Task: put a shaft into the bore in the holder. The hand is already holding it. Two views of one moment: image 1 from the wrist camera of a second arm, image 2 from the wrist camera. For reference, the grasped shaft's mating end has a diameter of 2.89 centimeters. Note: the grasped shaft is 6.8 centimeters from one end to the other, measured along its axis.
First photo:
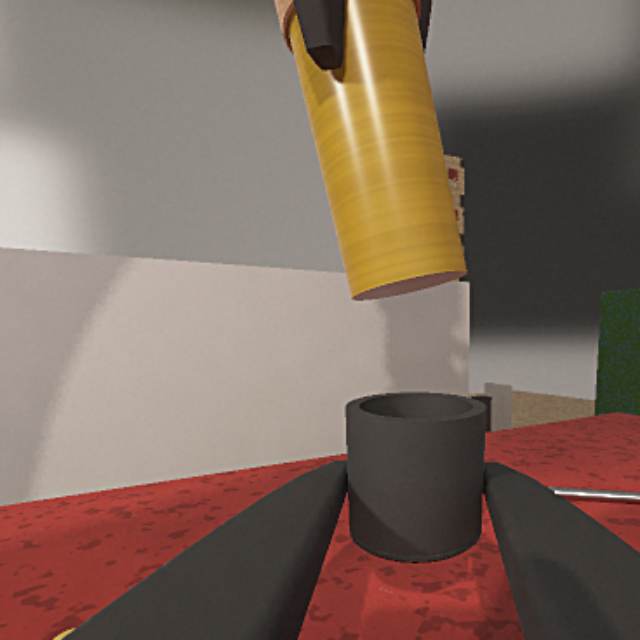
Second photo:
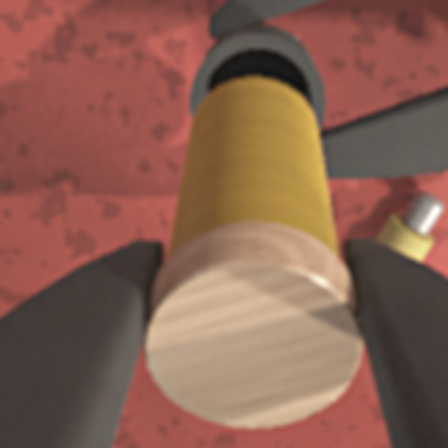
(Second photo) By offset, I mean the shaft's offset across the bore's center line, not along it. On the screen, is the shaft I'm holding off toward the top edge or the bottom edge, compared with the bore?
bottom
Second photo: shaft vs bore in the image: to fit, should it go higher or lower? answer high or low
high
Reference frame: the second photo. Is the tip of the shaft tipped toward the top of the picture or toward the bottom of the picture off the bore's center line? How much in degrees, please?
13.5° up
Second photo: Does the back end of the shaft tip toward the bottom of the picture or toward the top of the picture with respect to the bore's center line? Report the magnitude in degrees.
13.5° down
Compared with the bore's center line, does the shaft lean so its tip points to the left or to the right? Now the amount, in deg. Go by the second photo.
0.3° left
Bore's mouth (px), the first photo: [415, 404]
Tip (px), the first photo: [409, 286]
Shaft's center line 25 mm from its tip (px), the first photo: [386, 180]
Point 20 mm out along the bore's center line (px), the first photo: [416, 325]
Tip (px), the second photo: [253, 138]
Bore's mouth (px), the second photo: [257, 103]
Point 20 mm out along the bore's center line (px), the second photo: [257, 119]
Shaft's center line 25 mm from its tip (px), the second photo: [253, 196]
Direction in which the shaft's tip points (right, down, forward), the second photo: [-0.01, -0.48, 0.88]
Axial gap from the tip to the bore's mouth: 29.4 mm
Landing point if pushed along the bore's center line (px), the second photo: [254, 112]
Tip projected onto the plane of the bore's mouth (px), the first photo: [409, 403]
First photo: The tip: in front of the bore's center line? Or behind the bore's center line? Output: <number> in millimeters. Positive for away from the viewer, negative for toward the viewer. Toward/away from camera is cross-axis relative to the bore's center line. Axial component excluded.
1.6
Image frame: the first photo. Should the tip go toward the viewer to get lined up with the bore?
Yes
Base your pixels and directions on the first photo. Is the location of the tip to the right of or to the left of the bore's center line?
Left
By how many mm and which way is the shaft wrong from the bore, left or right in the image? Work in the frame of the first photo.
1.8 mm left
